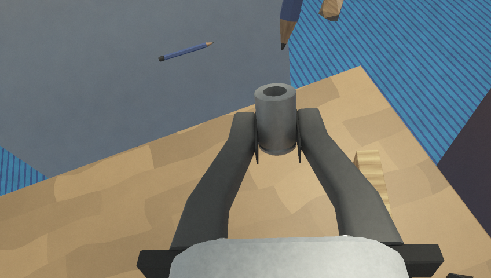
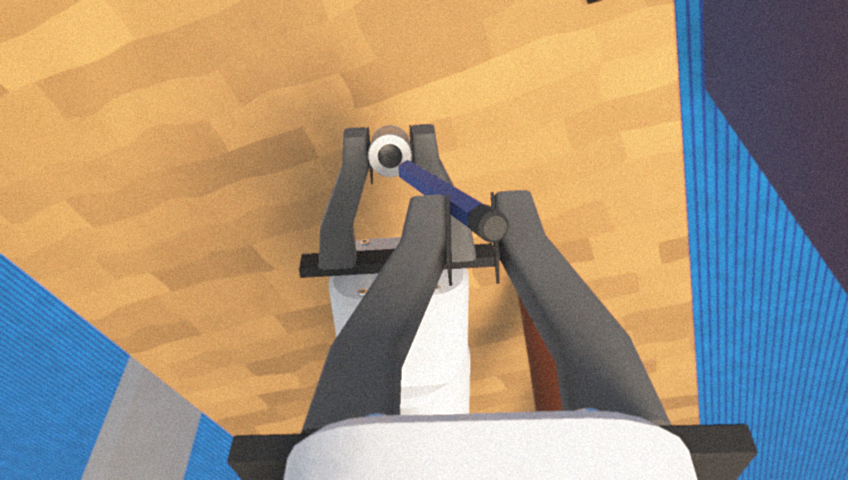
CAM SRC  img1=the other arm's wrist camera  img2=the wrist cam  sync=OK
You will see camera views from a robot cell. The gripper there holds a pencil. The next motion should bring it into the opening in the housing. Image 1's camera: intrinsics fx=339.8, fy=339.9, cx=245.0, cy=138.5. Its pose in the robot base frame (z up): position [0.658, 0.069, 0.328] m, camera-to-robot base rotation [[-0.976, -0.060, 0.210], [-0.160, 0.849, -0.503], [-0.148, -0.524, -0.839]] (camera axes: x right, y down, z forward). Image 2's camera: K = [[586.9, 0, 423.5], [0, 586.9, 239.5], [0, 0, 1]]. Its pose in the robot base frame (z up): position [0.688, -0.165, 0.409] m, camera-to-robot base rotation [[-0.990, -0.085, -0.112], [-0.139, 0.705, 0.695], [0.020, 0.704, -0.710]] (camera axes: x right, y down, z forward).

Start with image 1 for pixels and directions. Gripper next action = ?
Tilt the pencil's rear end 14° left, pivoting on its leading end. Move the pencil 3.6 mm left. Then guide it straight in.
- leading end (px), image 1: (282, 50)
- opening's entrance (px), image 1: (274, 91)
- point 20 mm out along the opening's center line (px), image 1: (272, 44)
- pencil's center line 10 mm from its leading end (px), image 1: (287, 24)
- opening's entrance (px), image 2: (390, 156)
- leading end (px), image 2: (399, 165)
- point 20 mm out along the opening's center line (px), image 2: (389, 166)
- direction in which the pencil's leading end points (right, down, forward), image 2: [-0.29, -0.28, 0.91]
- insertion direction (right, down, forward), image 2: [-0.05, -0.32, 0.94]
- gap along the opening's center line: 17.4 mm
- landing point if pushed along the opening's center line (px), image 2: (399, 156)
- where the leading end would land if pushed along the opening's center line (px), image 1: (283, 90)
